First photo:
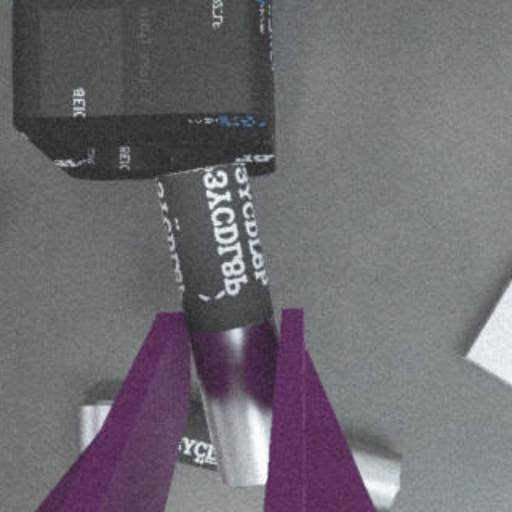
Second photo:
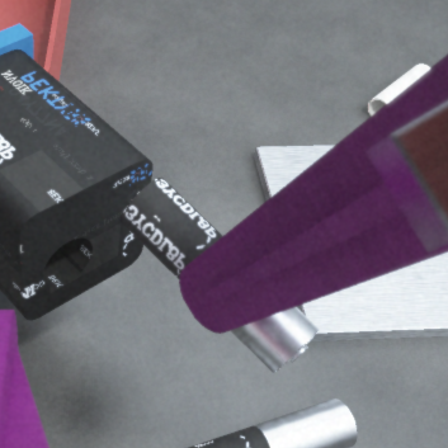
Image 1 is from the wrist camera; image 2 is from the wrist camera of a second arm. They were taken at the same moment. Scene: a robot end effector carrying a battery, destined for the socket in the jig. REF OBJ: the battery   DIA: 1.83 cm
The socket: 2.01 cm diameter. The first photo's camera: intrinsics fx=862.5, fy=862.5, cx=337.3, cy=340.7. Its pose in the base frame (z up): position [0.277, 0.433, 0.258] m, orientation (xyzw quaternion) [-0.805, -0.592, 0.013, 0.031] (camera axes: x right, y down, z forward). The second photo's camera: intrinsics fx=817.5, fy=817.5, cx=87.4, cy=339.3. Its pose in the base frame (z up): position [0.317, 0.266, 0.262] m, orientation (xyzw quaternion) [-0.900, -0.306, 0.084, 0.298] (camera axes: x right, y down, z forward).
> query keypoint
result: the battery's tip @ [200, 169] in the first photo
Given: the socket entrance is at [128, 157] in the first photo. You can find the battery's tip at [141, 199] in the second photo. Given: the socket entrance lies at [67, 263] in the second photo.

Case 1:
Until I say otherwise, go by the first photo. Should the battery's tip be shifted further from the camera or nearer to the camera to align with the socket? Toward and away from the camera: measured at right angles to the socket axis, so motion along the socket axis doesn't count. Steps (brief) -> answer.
The first photo: tip at [200, 169], socket at [128, 157]
The second photo: tip at [141, 199], socket at [67, 263]
Let g be the gap along the axis, d the offset away from the first photo's camera, and s the offset to the right in the first photo
s ≈ 15.0 mm
In the first photo it looks 1.8 mm out along the axis: 0.96 g + 0.27 d - 0.01 s = 1.8
In the second photo it looks 29.3 mm across the axis (right is positive): -0.62 d + 0.78 s = 29.3
Solving: g = 10.0 mm, d = -28.4 mm
Answer: further
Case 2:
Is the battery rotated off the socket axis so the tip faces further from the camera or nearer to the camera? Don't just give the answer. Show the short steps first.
If it were straight, the battery would be seen about 75° from end-on
It's seen about 89° from end-on
Its back end leans 89 - 75 = 14° further from the camera, so its tip points nearer to the camera
Answer: nearer
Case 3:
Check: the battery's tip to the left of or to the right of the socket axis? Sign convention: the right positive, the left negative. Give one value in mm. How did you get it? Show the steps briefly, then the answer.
Tip at [200, 169], socket at [128, 157]
Gap along the axis ≈ 10.0 mm
Pushed straight in, it lands at [199, 120]
Its miss has a component of 70.9 px to the right
Scale that way ≈ 4.73 px/mm
Offset = 70.9 / 4.73 = 15.0 mm
Answer: 15.0
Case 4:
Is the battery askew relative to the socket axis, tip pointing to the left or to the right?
left
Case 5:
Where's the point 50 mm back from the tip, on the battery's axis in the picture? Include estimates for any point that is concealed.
[248, 405]
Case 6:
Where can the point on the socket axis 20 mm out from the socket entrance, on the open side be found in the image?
[129, 243]
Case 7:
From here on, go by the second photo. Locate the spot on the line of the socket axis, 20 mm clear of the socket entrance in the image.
[106, 302]
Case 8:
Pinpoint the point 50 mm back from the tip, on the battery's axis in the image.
[259, 315]
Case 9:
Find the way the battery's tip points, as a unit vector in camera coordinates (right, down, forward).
[-0.69, -0.71, 0.16]
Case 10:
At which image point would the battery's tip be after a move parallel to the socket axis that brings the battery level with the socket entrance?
[120, 180]
